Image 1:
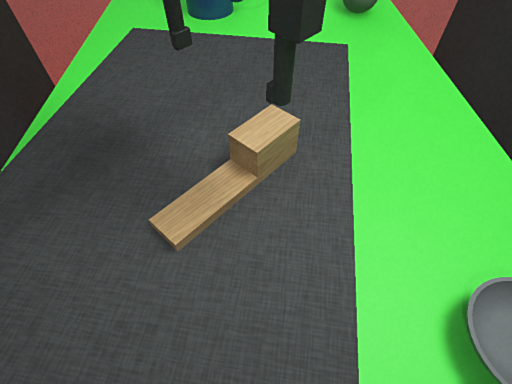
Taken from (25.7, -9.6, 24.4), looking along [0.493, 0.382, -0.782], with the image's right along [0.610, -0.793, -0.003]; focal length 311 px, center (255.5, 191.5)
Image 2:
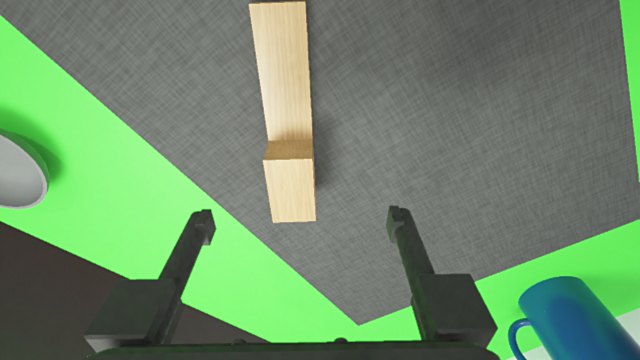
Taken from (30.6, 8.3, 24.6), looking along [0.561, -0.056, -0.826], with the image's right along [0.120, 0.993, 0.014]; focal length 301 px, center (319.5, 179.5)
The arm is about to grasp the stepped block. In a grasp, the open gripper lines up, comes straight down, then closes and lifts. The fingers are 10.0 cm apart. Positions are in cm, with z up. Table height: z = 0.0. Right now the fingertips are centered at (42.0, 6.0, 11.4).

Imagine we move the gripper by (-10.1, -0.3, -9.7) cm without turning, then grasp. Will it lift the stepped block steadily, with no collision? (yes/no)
no

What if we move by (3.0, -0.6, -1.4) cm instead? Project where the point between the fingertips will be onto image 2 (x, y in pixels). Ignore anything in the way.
(300, 238)

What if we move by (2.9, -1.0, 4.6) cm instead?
(286, 323)
